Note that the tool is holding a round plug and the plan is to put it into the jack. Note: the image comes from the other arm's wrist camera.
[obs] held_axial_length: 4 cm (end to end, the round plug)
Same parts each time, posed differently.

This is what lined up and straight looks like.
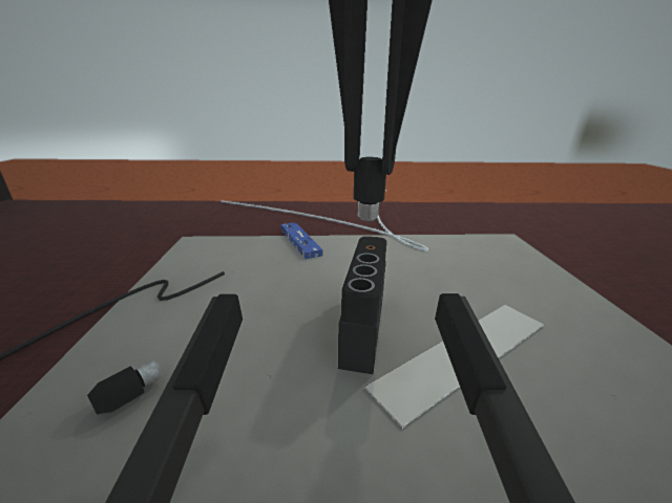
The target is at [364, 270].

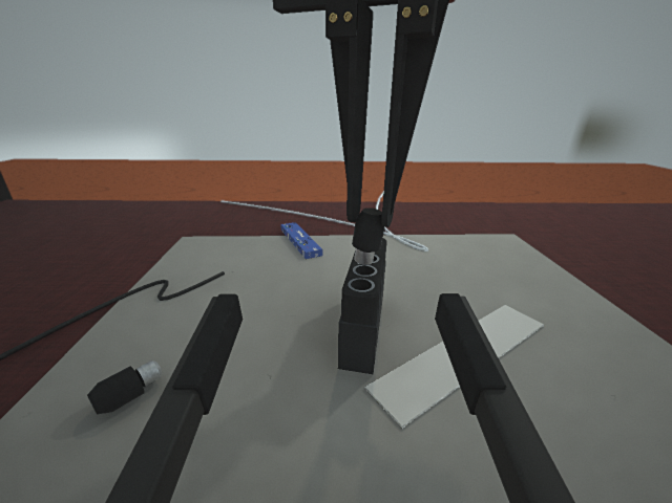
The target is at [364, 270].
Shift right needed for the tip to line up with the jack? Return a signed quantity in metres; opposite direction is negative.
0.0016
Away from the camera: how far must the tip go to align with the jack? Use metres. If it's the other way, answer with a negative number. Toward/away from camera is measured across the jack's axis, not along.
-0.0014
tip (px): [363, 262]
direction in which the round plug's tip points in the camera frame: [-0.12, 0.88, 0.47]

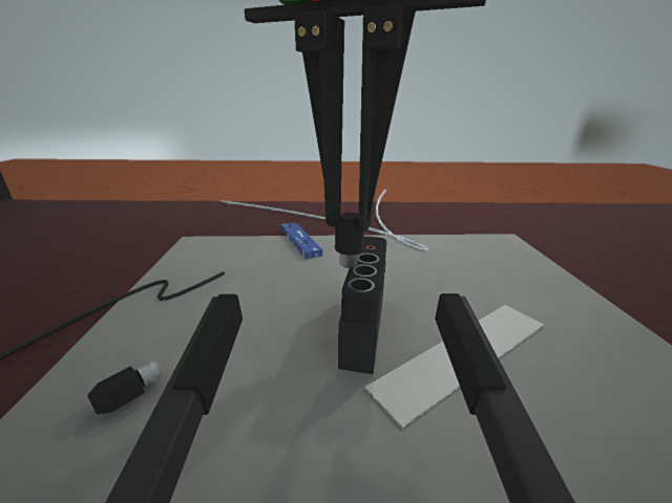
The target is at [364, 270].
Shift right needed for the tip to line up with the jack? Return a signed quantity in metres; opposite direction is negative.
0.0127
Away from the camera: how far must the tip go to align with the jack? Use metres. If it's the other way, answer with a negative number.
-0.0067
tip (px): [347, 264]
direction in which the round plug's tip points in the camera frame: [-0.02, 0.88, 0.47]

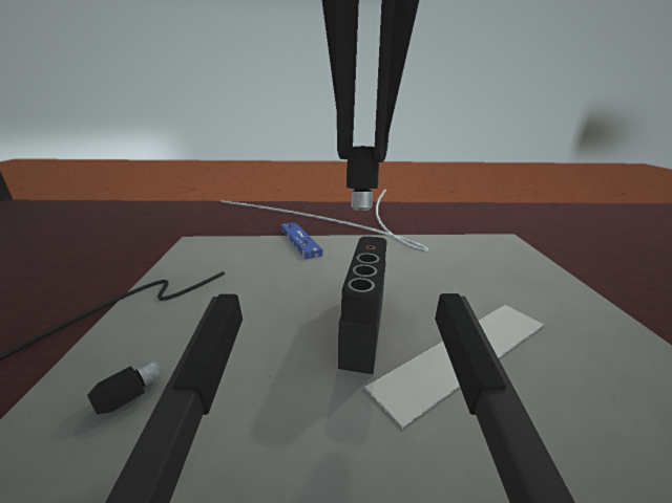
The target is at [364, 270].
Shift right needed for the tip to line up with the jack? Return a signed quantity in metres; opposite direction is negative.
0.0044
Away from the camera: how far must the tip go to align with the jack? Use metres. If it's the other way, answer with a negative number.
0.0032
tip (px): [361, 209]
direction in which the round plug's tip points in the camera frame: [-0.01, 0.97, 0.23]

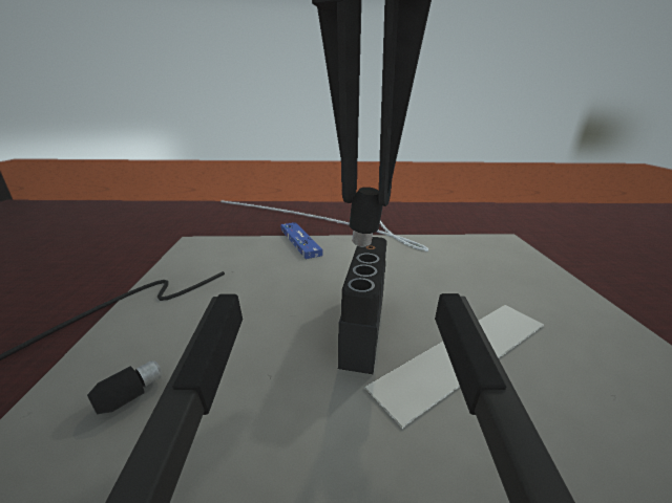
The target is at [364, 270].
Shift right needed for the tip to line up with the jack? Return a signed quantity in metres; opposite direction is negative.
0.0036
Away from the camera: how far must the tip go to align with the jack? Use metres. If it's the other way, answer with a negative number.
-0.0008
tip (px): [361, 243]
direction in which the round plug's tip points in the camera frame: [-0.09, 0.83, 0.55]

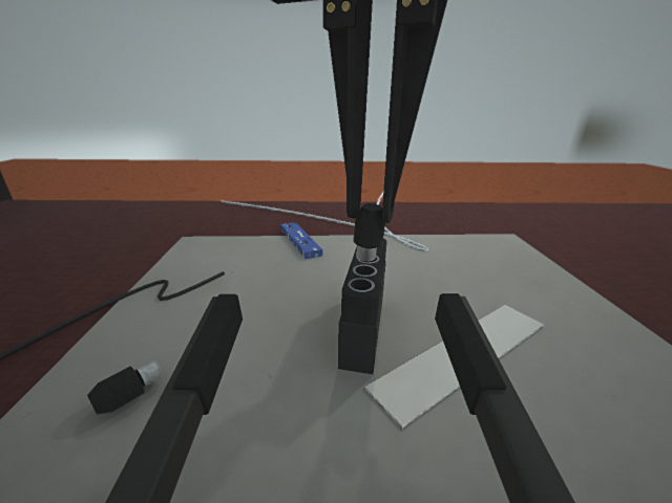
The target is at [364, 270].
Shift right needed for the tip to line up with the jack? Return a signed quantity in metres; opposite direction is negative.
0.0000
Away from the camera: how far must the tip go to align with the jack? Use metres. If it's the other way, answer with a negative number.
-0.0001
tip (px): [365, 258]
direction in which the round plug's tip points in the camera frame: [-0.07, 0.87, 0.48]

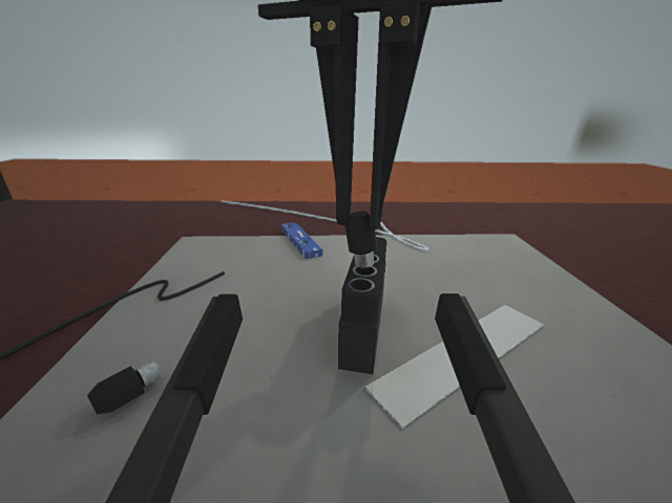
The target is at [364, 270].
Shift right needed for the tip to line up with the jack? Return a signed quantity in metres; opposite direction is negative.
-0.0001
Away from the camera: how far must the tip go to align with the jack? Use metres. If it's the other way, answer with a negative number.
-0.0018
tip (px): [365, 266]
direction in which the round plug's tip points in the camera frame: [0.16, 0.92, 0.36]

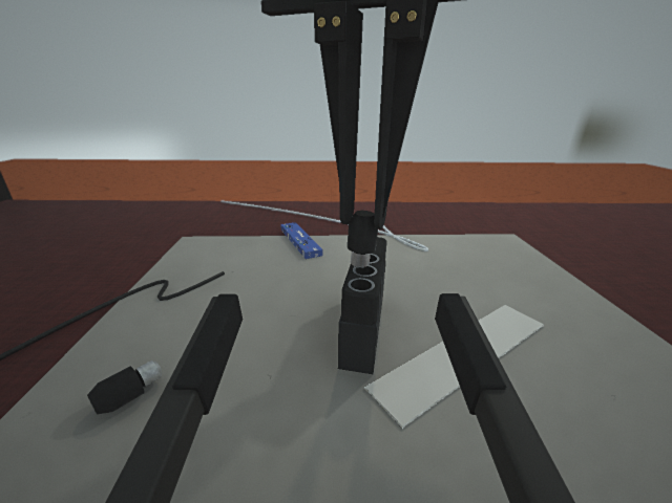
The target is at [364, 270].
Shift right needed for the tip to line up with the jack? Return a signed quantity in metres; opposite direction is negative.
0.0040
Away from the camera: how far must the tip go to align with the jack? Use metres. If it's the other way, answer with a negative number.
-0.0007
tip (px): [359, 265]
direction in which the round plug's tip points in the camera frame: [-0.06, 0.91, 0.42]
